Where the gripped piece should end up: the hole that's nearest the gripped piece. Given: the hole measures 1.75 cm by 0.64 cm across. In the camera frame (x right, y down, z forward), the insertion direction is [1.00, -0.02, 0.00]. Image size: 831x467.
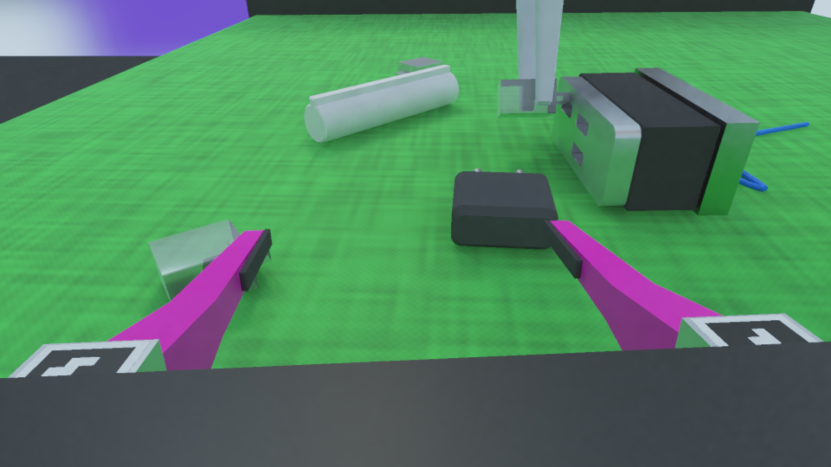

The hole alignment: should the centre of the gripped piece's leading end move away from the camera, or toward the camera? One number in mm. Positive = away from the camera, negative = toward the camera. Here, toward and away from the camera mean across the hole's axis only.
+1
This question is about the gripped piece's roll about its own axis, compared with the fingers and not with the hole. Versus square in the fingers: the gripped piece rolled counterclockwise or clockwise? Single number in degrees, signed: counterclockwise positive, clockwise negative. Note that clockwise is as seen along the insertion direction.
0
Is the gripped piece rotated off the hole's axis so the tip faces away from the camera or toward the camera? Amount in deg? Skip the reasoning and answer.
Toward, 5°
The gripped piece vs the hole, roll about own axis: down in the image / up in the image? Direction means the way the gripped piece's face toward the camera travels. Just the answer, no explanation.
Up
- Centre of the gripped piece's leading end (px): [566, 98]
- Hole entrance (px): [566, 107]
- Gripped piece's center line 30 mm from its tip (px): [506, 99]
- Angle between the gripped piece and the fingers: 91°
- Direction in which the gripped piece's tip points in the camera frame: [1.00, 0.00, -0.09]
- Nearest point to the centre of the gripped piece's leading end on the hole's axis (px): [565, 107]
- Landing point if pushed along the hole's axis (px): [568, 98]
